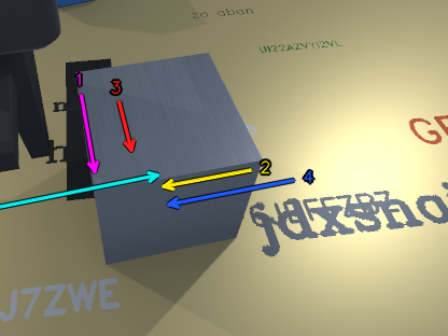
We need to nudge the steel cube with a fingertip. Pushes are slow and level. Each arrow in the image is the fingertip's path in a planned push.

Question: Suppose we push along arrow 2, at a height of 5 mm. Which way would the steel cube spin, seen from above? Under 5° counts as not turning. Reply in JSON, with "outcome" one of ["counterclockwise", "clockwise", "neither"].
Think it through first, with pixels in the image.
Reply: The push goes from (250, 170) to (163, 186).
In the image, it goes mostly left.
The center of mass is at (157, 157). Projected to the push's height, it's at (156, 187).
The push's line passes through the center of mass.
Pushing left, through the center of mass, slides it with almost no turn.
Answer: {"outcome": "neither"}
